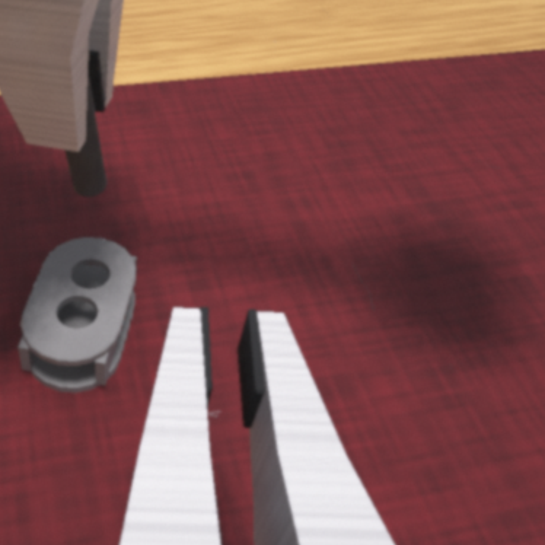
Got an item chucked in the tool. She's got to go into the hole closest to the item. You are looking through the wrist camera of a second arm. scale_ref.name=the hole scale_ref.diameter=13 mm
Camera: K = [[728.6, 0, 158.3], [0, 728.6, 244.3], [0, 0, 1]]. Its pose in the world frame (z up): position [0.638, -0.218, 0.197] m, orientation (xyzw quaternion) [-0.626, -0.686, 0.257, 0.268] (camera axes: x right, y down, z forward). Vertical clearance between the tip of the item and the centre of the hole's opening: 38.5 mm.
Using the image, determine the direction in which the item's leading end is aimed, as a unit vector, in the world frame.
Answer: [-0.16, 0.09, -0.98]

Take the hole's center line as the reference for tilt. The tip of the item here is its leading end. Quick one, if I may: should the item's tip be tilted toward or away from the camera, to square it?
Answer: Toward

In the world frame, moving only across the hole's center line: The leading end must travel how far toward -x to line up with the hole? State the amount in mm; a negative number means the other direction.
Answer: -0.9

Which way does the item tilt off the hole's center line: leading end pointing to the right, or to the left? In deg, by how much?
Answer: 6° right

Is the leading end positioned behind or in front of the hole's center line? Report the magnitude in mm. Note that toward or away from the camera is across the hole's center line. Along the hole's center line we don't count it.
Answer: 0.8 mm behind

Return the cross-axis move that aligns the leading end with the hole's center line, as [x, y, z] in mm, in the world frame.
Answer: [0.9, -0.6, 0.0]

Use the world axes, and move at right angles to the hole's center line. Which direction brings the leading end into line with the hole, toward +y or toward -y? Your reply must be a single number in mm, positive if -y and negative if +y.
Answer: +0.6

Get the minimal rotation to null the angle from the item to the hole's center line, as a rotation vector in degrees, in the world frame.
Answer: [-5, -9, 0]
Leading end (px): [90, 183]
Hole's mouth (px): [90, 273]
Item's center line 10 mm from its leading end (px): [85, 160]
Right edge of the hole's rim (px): [110, 272]
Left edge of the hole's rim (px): [70, 274]
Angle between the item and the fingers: 11°
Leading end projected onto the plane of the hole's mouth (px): [92, 271]
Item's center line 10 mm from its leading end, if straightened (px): [89, 156]
